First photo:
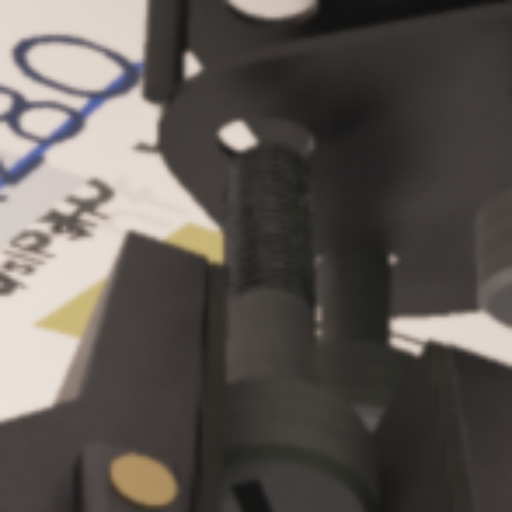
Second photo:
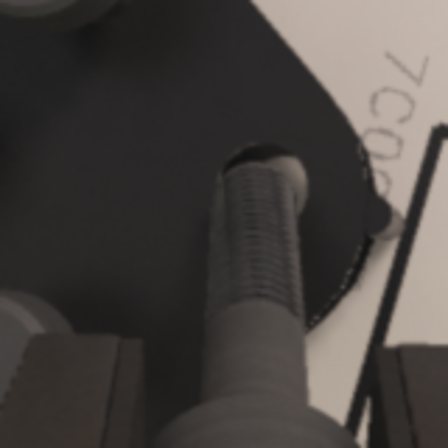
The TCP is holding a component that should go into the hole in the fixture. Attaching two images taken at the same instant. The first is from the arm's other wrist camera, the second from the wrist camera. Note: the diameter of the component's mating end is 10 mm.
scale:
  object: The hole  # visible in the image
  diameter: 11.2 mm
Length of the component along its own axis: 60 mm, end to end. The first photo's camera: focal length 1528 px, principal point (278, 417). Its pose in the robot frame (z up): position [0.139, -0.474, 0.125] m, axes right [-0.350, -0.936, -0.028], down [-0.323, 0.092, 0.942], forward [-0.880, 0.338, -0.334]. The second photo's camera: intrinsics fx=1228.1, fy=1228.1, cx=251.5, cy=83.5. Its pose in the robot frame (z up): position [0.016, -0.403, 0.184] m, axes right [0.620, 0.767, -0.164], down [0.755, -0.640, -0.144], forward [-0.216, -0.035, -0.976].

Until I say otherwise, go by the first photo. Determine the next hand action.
Tilt the component's tail end 32 degrees further from the camera, pivoting on its leading end. Move the component 1.5 mm further from the camera. Then push it straight in.
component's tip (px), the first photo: (268, 178)
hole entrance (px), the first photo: (266, 142)
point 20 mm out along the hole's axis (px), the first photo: (260, 300)
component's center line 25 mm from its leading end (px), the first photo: (268, 301)
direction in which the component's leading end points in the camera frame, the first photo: [-0.01, -0.62, 0.78]
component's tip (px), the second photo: (254, 198)
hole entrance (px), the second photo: (261, 188)
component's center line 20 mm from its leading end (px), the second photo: (254, 289)
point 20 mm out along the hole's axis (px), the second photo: (232, 176)
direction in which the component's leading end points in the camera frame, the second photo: [0.00, -0.38, 0.92]
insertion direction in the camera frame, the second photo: [0.16, 0.14, 0.98]
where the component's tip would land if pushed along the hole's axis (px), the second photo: (261, 200)
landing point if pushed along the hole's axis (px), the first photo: (269, 136)
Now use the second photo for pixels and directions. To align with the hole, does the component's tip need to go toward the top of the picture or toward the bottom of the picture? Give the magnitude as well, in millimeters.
up, 1.5 mm
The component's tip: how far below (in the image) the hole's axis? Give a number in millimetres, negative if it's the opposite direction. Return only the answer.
1.5
